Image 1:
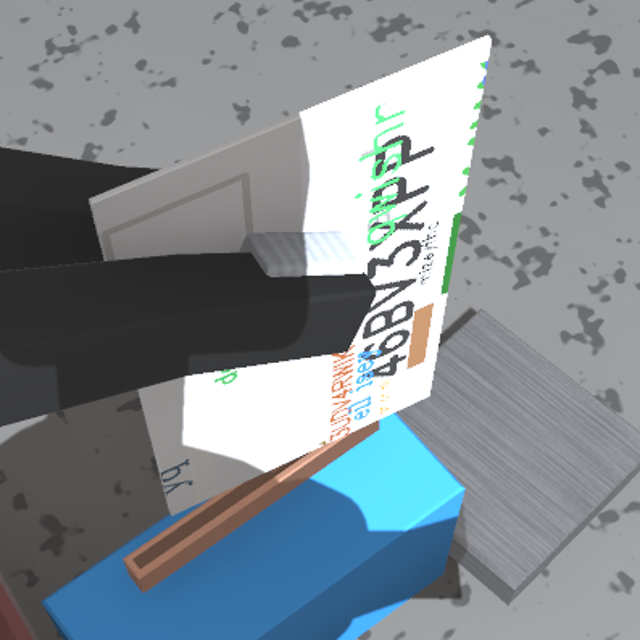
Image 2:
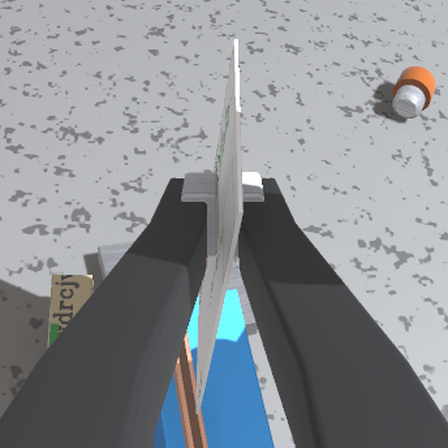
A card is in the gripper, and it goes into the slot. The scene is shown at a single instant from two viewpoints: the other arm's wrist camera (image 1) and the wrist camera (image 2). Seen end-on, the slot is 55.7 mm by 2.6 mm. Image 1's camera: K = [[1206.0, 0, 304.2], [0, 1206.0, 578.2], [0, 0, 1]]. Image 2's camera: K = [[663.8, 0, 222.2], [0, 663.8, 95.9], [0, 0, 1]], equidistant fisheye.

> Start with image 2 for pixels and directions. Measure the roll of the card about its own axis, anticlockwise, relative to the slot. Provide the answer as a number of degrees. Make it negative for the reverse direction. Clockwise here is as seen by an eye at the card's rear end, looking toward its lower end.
-10
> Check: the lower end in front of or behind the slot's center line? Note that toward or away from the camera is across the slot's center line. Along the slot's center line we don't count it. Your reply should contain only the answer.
behind
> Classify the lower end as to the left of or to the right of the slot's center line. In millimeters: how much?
right, 2.1 mm
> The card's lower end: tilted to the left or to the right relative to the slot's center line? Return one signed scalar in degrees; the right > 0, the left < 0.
0
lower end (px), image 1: (302, 453)
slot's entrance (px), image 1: (255, 482)
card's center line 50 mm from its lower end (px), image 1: (299, 294)
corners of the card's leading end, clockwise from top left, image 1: (176, 509), (420, 396), (423, 399), (178, 513)
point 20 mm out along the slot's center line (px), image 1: (249, 431)
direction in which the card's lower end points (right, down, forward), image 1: [0.01, 0.37, 0.93]
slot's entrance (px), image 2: (185, 372)
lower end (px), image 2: (199, 333)
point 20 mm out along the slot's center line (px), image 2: (190, 339)
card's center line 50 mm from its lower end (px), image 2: (218, 226)
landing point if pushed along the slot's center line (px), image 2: (196, 348)
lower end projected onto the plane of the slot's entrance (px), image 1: (302, 476)
